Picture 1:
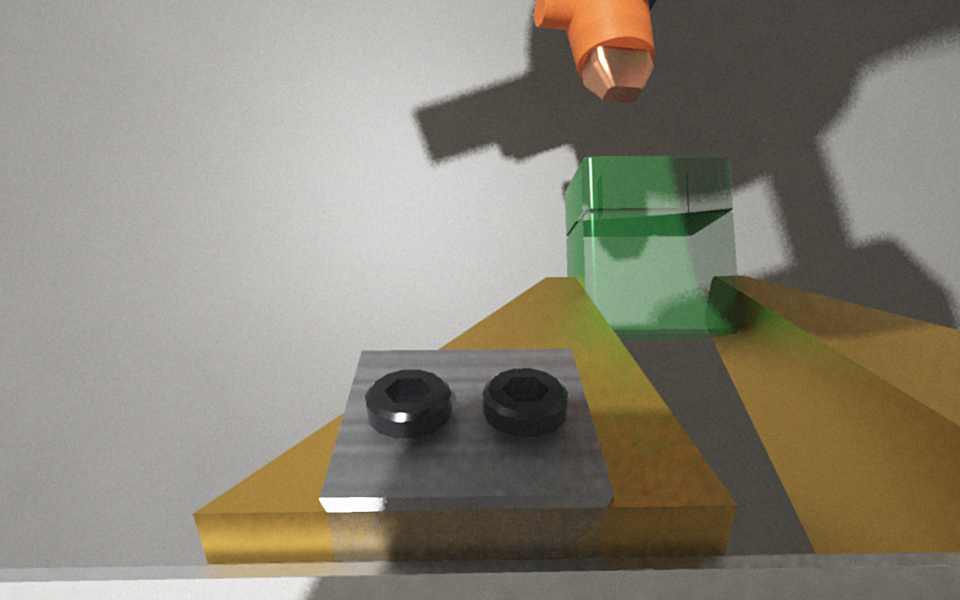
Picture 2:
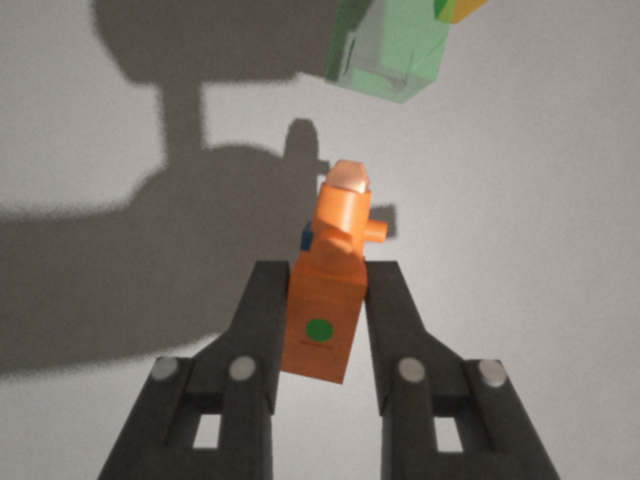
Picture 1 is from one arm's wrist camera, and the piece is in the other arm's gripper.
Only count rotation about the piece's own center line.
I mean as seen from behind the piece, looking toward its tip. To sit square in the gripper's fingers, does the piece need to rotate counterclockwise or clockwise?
clockwise
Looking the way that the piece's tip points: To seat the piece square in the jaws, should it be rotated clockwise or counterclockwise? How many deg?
6° clockwise
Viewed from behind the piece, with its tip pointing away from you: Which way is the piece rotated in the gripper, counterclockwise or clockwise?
counterclockwise
